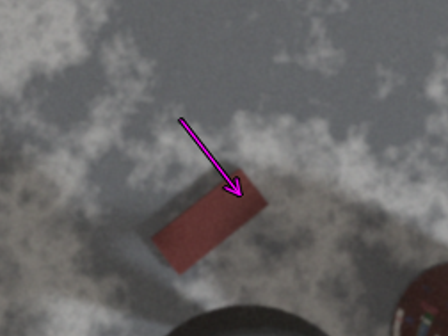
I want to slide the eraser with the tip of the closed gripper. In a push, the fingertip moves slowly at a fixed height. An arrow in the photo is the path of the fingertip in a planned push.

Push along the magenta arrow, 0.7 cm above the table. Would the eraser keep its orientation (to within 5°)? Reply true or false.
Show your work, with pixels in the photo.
The push goes from (181, 120) to (239, 194).
In the photo, it goes mostly down.
The center of mass is at (209, 220).
The push's line passes right of the center of mass.
Pushing down, right of the center of mass, turns it clockwise.
Answer: false
